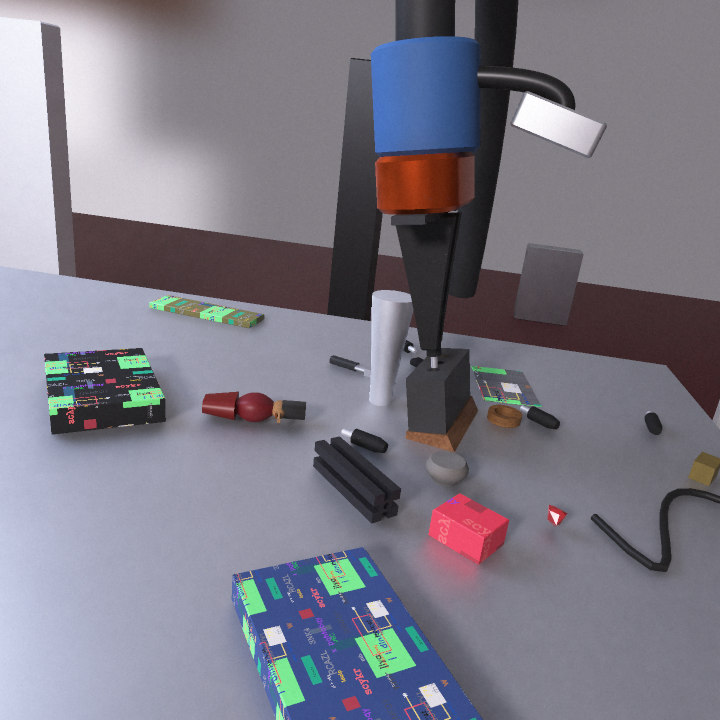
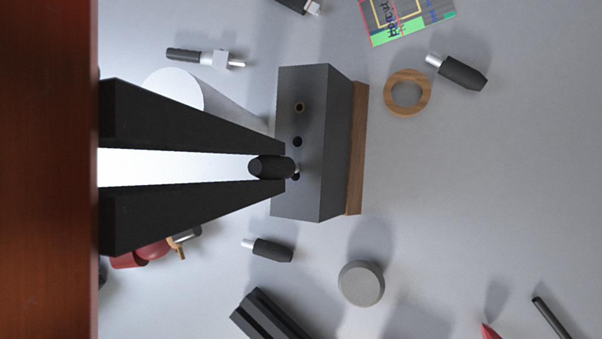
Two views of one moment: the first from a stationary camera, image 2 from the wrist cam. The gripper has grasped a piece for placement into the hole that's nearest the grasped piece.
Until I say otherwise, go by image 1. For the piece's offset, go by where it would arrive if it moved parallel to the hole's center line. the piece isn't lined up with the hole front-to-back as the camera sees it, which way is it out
back, away from the camera
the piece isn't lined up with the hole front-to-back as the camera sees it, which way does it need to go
forward, toward the camera
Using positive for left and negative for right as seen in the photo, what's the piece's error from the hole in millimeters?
-1.3 mm
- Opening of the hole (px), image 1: [433, 369]
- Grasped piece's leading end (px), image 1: [434, 367]
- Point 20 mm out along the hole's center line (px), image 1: [432, 345]
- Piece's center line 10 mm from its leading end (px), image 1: [434, 355]
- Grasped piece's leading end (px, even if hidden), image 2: [295, 168]
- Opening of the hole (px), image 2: [295, 175]
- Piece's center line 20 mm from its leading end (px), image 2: [276, 167]
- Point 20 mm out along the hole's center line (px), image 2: [276, 176]
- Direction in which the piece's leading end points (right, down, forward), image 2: [0.45, 0.01, 0.89]
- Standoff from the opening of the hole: 0.2 mm
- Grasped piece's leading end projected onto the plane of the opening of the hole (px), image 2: [295, 168]
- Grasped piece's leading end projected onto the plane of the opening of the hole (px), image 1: [434, 368]
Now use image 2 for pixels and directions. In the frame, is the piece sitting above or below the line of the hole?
Above
